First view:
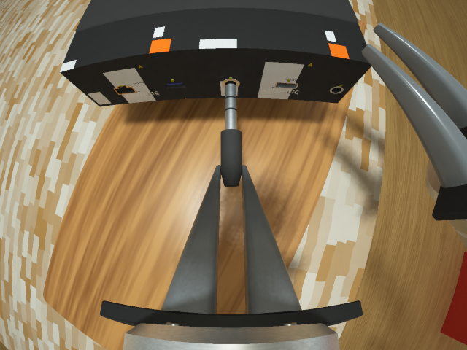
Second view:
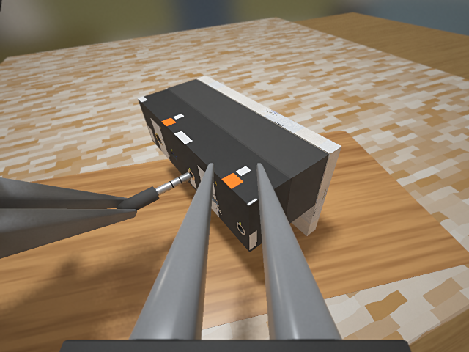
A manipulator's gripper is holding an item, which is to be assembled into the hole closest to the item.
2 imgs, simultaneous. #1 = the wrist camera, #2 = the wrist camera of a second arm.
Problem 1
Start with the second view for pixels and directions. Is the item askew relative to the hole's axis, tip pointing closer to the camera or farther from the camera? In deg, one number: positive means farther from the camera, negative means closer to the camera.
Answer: +0.3
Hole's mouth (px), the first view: [230, 83]
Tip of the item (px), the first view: [230, 85]
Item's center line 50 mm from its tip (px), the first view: [231, 169]
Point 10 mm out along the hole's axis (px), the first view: [230, 98]
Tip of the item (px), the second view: [190, 175]
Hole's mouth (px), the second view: [191, 174]
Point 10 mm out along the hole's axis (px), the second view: [180, 180]
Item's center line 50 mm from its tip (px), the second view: [130, 205]
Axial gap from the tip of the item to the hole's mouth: 0.10 cm
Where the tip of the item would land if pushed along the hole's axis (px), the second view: [191, 174]
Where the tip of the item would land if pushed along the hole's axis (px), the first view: [230, 83]
